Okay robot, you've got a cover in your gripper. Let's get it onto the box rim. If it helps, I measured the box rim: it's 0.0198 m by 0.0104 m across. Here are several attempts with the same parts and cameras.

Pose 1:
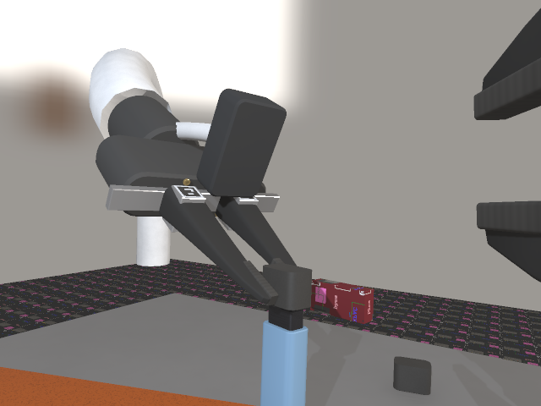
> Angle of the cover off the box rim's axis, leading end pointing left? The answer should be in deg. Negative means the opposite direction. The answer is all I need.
0
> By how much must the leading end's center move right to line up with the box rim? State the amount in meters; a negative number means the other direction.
+0.0001
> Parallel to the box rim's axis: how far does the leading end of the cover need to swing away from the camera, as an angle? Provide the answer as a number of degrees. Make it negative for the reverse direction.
0
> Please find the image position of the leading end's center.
(285, 303)

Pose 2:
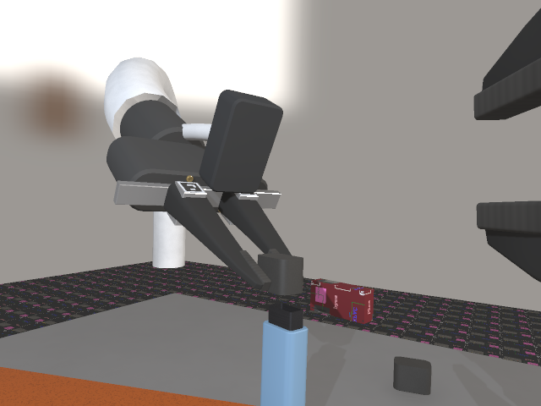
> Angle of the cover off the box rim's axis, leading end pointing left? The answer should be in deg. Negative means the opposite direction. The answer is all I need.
0
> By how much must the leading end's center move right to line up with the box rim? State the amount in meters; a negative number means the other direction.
+0.0041
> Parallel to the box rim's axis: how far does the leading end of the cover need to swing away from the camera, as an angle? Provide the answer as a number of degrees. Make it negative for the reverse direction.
+1
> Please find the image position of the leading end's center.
(279, 290)

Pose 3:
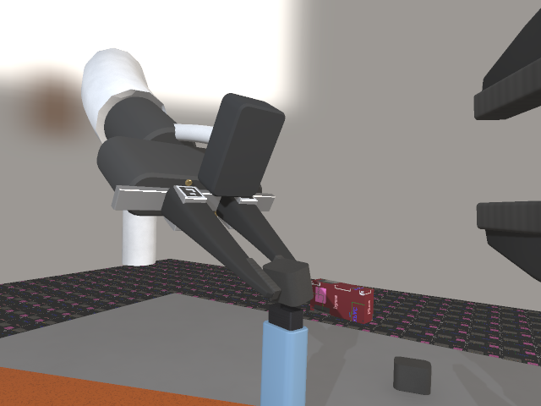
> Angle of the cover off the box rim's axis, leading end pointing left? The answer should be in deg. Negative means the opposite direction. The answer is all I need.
-11
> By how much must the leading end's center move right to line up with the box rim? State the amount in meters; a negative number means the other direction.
-0.0024
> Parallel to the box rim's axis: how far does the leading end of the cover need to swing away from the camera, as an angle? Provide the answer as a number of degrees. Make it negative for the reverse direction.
-10
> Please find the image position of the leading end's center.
(290, 297)

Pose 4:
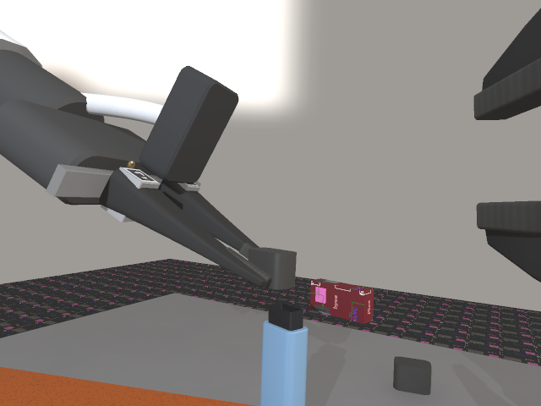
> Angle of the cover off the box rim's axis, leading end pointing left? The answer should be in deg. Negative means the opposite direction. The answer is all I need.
+1
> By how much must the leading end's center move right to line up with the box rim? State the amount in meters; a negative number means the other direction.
+0.0092
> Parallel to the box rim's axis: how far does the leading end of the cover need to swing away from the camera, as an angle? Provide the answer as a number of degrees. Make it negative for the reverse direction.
+1
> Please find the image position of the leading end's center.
(270, 284)

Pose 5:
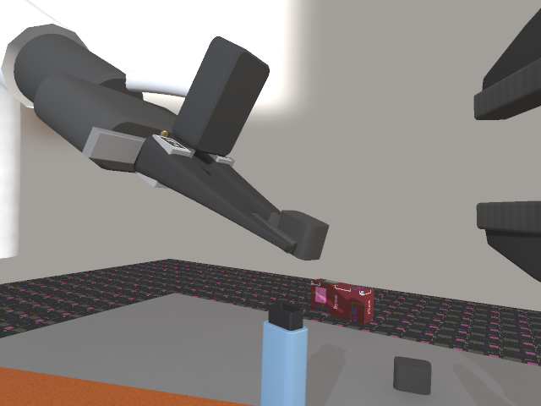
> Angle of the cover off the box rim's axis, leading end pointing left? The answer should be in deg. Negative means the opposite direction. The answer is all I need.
+13
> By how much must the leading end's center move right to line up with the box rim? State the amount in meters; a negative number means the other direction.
-0.0046
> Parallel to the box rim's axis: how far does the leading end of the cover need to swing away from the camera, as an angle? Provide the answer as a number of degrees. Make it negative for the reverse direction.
-11
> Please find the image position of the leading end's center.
(296, 250)

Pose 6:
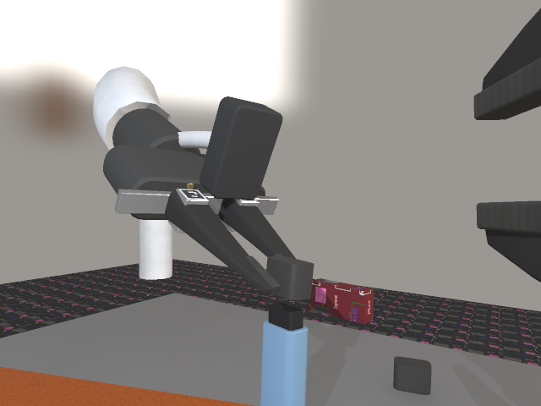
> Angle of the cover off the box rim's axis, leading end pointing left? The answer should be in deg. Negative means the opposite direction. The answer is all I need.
+4
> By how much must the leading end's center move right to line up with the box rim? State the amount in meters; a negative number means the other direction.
-0.0004
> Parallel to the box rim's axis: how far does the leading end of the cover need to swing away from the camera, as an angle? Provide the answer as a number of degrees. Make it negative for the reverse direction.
0
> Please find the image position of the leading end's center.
(286, 294)

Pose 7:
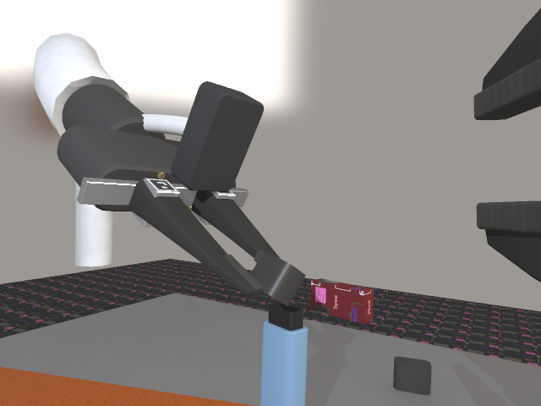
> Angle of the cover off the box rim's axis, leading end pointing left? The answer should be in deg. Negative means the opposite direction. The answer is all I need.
+29
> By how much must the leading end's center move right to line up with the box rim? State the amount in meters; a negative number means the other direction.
+0.0112
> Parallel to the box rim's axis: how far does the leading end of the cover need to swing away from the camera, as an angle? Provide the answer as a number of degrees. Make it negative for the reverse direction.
+14
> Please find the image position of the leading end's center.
(266, 293)

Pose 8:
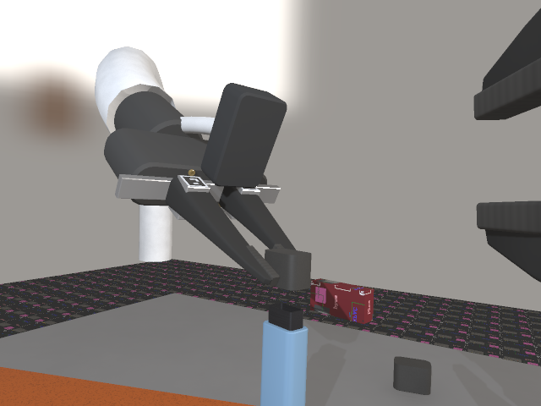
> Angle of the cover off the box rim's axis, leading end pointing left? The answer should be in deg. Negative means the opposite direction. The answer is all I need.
0
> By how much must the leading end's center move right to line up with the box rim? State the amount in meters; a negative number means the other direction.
0.0000
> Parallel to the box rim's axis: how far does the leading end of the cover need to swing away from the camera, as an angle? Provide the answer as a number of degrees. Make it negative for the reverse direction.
0
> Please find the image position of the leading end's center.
(286, 285)
